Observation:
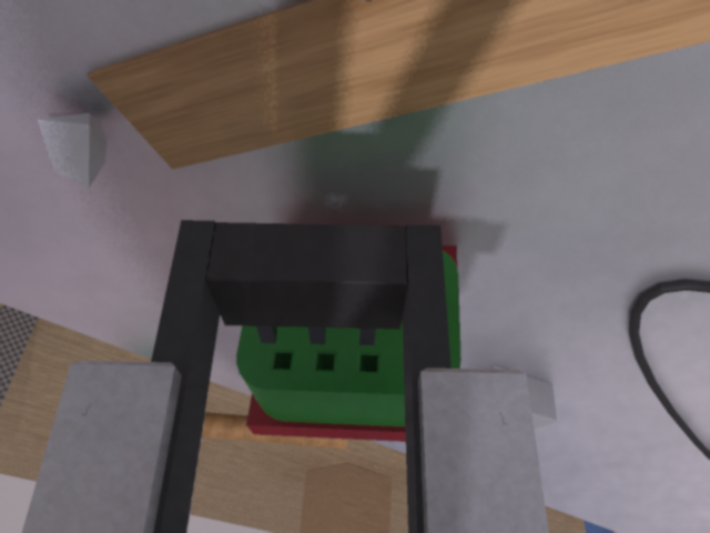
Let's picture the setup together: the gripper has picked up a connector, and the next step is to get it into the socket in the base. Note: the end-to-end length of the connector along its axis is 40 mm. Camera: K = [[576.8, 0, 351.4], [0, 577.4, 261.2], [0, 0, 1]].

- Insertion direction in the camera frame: [0.09, 0.55, 0.83]
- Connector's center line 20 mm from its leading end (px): [314, 299]
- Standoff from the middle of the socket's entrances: 18.3 mm
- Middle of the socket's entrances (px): [325, 360]
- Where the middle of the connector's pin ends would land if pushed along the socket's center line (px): [327, 367]
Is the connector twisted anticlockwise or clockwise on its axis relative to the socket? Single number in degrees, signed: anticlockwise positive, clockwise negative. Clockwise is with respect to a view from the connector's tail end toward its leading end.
3.0
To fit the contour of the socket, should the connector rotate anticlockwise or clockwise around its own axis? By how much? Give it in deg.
3.0 degrees clockwise
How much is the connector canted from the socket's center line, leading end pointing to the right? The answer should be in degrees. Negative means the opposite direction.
-4.6
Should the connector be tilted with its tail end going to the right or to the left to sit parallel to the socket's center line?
Left
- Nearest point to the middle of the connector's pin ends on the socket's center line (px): [315, 330]
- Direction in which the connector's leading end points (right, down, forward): [0.00, 0.52, 0.85]
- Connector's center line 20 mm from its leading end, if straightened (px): [305, 296]
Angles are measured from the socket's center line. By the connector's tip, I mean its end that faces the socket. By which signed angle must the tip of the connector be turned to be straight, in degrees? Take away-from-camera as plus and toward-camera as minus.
-4.1°
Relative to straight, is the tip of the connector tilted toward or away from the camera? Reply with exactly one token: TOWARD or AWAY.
AWAY
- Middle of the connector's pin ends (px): [318, 337]
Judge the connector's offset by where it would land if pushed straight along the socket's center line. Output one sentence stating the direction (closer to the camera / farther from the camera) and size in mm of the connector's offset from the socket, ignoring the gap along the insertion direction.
The connector is 2.1 mm closer to the camera.
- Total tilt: 6.2 degrees
